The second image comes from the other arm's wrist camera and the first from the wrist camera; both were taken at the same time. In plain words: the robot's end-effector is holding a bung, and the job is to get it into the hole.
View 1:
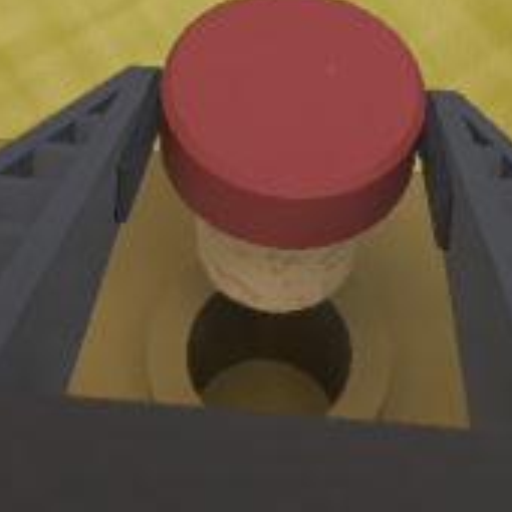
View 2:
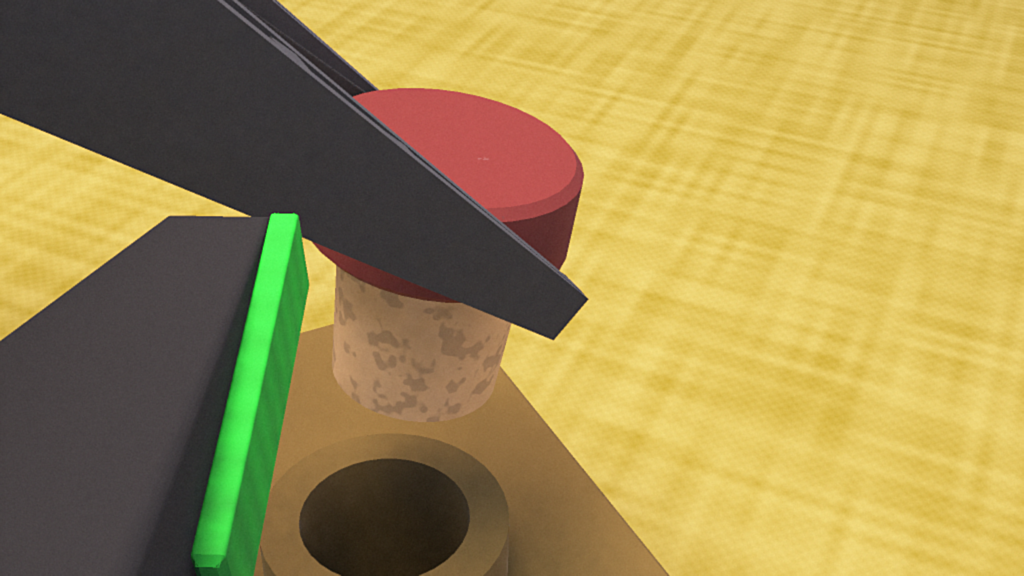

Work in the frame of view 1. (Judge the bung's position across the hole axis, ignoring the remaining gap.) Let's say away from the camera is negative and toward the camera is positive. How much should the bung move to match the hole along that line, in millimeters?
+4.5 mm
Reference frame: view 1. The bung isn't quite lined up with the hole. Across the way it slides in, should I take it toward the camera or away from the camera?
toward
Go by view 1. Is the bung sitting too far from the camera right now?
Yes
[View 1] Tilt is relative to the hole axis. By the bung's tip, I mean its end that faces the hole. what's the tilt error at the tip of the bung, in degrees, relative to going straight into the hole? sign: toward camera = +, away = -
+8.5°
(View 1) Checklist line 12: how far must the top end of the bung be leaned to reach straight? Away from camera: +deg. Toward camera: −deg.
-8.5°
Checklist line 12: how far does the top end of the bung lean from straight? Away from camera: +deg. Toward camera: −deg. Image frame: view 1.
8.5°
